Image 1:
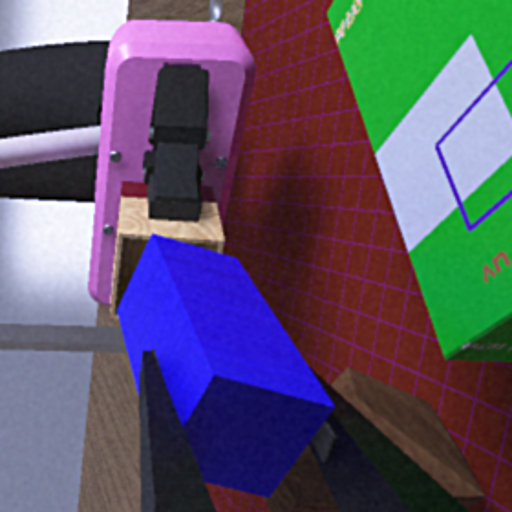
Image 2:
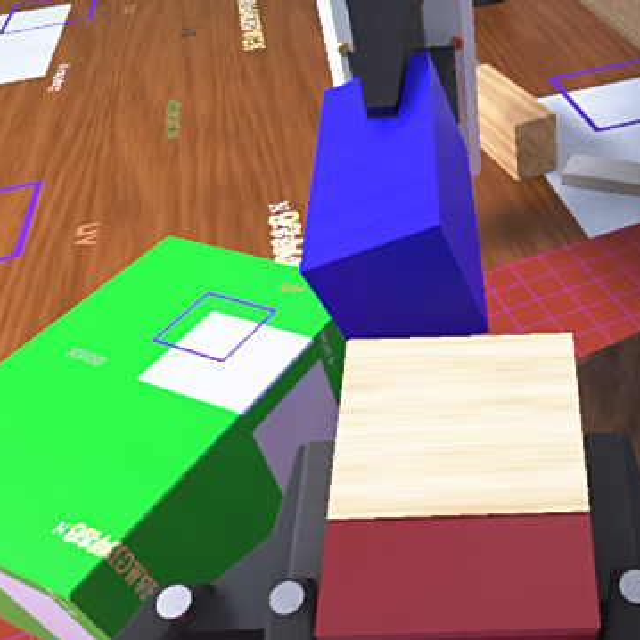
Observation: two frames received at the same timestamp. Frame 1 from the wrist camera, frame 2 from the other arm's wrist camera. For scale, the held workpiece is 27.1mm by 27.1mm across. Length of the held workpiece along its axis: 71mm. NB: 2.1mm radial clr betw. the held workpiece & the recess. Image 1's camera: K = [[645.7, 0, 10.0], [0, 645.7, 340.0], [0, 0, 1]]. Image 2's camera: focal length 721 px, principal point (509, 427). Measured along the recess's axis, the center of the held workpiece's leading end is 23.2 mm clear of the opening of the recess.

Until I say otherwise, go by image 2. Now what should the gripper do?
Swing the held workpiece's tail end 3 degrees right and 9 degrees to the near side, pivoting on its tip. Turn it 17 degrees counterclockwise, as seen from its tail end. Shift the held workpiece 12.6 mm right and 2.6 mm to the near side. Then slide it straight in.
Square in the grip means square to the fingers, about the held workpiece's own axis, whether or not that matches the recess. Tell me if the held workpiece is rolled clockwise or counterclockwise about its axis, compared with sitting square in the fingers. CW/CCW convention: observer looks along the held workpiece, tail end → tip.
clockwise
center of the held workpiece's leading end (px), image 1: (175, 285)
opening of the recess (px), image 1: (163, 281)
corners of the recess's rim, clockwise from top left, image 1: (122, 237), (219, 244), (202, 323), (113, 315)
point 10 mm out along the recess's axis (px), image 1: (164, 297)
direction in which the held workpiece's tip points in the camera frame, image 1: [0.02, -0.53, 0.85]
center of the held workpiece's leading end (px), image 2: (399, 303)
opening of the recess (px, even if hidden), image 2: (466, 399)
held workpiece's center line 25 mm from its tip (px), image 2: (399, 227)
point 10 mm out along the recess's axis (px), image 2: (466, 353)
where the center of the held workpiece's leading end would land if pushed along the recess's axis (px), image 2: (393, 405)
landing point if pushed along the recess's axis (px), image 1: (172, 248)
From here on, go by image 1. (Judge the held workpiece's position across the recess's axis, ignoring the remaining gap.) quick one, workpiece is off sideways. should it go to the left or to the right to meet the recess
to the left
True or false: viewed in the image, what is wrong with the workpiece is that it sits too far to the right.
True
